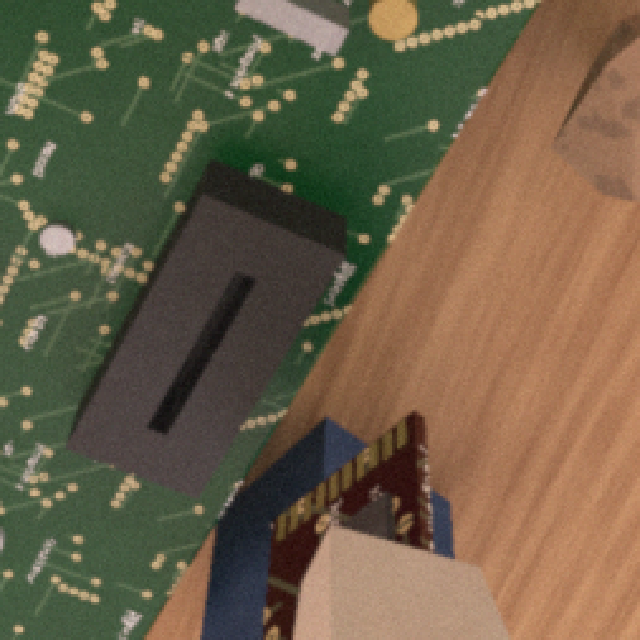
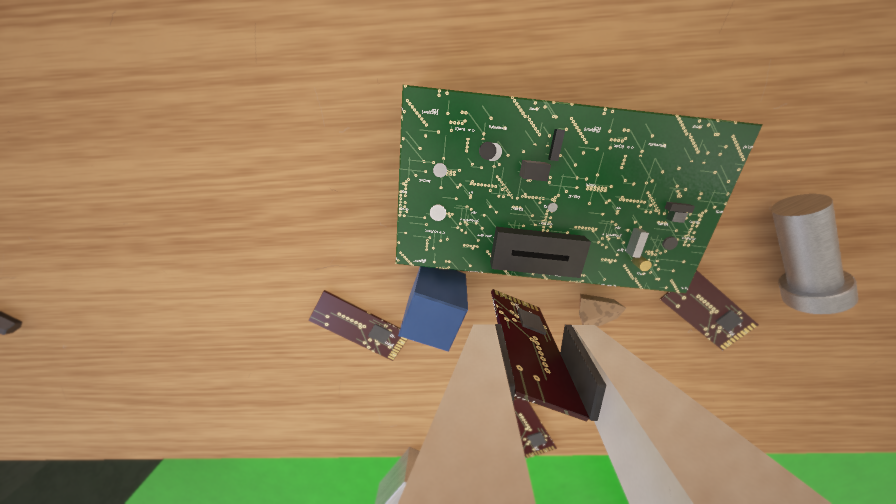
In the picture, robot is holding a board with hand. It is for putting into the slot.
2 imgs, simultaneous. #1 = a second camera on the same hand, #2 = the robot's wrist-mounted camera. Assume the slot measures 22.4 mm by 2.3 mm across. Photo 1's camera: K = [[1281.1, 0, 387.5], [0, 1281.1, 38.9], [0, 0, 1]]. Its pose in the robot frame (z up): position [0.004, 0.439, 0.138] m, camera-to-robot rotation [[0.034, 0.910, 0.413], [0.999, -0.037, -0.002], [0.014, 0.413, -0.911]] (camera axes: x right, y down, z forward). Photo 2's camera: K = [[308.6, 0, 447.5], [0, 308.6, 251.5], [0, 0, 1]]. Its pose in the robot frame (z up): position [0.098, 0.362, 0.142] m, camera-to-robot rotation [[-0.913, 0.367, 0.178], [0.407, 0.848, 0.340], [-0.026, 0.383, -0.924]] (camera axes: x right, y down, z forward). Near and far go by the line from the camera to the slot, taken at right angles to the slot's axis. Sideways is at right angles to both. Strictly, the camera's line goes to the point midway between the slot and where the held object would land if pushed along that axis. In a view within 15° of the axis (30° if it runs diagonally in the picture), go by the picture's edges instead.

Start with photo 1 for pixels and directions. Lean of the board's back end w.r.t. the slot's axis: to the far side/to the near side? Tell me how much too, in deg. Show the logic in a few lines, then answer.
If it were straight, the board would be seen about 43° from end-on
It's seen about 43° from end-on
Its back end leans 43 - 43 = 0°
Final answer: 0°
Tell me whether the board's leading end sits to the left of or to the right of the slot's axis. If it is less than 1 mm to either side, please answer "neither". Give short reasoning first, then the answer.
Leading end at (347, 469), slot at (200, 355)
Gap along the axis ≈ 0.5 mm
Pushed straight in, it lands at (347, 466)
Its miss has a component of 157.1 px right
Scale that way ≈ 9.51 px/mm
Offset = 157.1 / 9.51 = 16.5 mm
Final answer: right
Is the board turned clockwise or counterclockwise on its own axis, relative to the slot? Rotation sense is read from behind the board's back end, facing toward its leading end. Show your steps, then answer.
Across its leading end, its midline runs from (342, 465) to (352, 473)
Matched to the slot, that would run from (340, 466) to (354, 471)
So it's rolled about 18° clockwise
Final answer: clockwise
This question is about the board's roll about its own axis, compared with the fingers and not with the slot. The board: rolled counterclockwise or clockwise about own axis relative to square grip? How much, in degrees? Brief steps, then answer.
Across its leading end, its midline runs from (342, 465) to (352, 473)
Square in the fingers, that would run from (340, 467) to (354, 471)
So it's rolled about 24° clockwise
Final answer: clockwise, 24°
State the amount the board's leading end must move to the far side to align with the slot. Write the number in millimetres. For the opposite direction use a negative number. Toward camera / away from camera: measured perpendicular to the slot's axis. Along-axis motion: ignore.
-13.1
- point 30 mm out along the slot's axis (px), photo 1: (156, 590)
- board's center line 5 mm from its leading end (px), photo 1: (346, 503)
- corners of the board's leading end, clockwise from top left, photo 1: (272, 519), (414, 408), (425, 416), (283, 527)
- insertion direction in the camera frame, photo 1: [-0.01, -0.41, 0.91]
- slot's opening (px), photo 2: (540, 255)
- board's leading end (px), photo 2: (515, 299)
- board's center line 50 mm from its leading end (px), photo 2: (549, 399)
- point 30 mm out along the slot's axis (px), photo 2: (565, 295)
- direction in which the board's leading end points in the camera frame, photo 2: [0.02, -0.38, 0.92]
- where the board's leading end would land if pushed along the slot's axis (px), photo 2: (515, 298)
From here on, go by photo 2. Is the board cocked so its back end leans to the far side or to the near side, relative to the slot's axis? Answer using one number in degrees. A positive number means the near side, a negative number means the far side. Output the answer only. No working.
0
